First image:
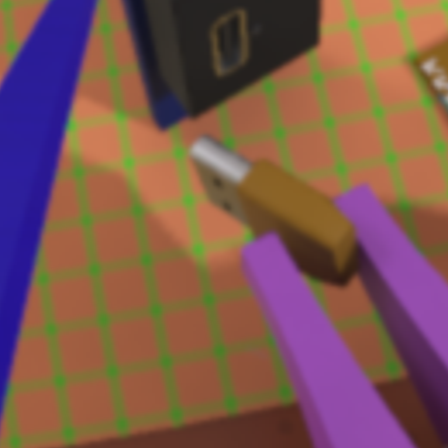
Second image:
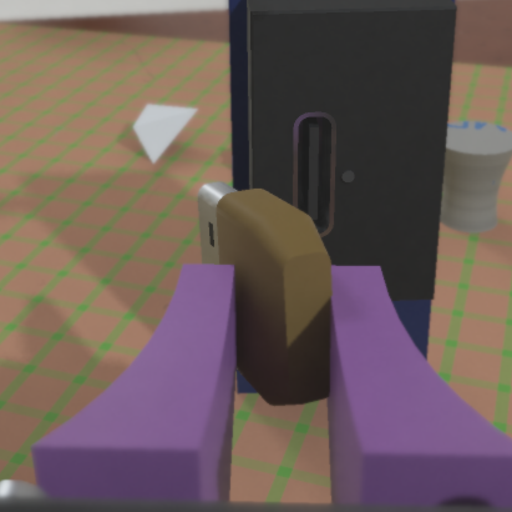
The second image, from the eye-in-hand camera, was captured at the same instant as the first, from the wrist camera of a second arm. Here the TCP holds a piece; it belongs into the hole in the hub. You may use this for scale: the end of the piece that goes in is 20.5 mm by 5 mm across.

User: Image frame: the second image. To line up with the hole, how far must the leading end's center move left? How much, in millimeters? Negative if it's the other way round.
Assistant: -15.9

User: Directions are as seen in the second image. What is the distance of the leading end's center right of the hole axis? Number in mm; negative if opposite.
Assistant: -15.9

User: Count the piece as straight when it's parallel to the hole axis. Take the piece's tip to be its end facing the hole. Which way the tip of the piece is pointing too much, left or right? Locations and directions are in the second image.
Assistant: It points too much to the left.

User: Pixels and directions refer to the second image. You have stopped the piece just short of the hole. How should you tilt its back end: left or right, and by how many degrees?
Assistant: Left, 21°

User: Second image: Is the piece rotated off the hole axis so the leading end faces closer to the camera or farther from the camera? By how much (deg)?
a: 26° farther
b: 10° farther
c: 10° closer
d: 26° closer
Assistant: b

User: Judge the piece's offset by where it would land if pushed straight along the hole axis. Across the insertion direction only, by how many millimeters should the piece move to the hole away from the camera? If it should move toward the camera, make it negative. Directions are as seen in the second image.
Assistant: -1.1 mm

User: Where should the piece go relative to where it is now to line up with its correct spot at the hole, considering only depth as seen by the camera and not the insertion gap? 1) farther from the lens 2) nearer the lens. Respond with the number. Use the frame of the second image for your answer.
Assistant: 2

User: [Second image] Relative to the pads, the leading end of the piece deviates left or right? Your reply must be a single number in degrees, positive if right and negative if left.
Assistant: -24

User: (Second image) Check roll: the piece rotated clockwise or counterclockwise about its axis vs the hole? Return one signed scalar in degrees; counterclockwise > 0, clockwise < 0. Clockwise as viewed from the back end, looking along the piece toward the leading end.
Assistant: 0
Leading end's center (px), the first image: (207, 169)
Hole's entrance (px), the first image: (229, 44)
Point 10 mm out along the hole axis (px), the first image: (259, 86)
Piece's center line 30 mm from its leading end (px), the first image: (346, 256)
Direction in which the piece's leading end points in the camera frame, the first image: [-0.78, -0.41, 0.47]
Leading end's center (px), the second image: (217, 251)
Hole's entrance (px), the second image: (314, 176)
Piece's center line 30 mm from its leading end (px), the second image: (308, 327)
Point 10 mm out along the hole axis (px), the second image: (321, 206)
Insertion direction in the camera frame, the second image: [-0.03, -0.39, 0.92]
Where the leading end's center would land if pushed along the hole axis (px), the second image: (216, 196)
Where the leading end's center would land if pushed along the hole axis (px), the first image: (157, 93)
